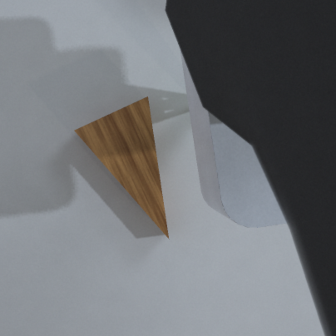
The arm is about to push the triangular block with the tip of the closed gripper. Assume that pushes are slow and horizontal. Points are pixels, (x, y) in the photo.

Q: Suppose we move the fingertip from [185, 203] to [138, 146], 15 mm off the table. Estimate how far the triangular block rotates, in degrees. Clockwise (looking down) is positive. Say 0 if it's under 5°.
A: 0
